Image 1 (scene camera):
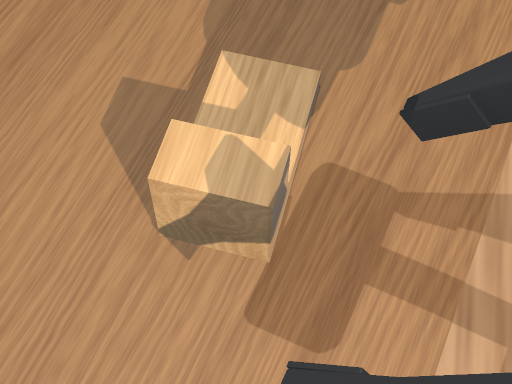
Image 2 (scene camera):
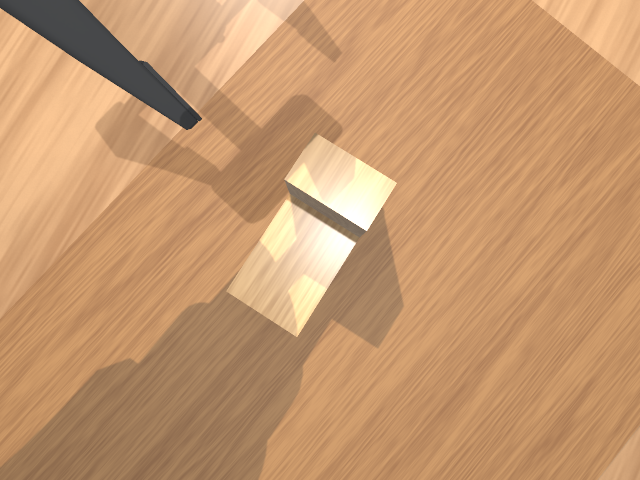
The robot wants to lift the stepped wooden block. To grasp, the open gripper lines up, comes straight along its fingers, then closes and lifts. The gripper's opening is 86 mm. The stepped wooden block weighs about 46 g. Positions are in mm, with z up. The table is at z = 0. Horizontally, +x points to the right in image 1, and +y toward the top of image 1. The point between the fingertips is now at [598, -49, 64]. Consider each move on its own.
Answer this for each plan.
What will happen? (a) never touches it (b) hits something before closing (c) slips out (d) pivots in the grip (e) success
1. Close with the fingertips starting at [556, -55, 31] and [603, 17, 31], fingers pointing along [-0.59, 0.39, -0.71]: c
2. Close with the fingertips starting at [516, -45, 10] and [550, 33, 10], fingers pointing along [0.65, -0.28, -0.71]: b
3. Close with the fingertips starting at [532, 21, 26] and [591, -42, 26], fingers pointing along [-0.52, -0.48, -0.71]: e
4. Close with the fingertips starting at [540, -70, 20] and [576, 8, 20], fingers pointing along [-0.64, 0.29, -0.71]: e
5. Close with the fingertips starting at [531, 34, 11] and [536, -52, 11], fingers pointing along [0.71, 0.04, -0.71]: c
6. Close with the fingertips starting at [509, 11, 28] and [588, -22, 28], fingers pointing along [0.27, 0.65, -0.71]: e
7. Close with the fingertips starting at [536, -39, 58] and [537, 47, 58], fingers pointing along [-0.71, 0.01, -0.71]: a
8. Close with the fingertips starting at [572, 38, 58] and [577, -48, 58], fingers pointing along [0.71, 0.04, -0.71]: a
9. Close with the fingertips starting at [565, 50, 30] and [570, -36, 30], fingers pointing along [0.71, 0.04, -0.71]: e
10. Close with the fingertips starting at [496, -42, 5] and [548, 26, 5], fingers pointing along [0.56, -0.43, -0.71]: b
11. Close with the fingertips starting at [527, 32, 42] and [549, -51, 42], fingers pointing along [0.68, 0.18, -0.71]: c
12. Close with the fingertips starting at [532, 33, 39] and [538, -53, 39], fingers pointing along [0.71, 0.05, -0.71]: c
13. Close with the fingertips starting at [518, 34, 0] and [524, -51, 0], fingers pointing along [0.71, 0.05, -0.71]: b
